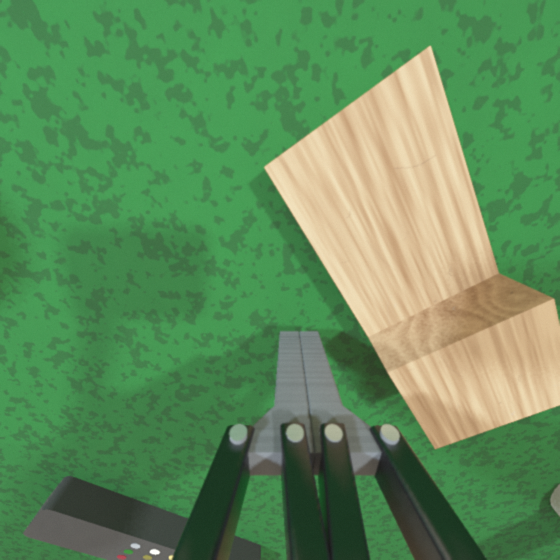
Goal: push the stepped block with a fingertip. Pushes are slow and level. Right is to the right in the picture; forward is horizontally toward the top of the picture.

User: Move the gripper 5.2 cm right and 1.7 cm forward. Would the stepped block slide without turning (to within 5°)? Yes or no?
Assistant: Yes

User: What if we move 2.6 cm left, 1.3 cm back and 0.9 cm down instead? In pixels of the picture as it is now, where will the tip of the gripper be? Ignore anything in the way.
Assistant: [245, 349]
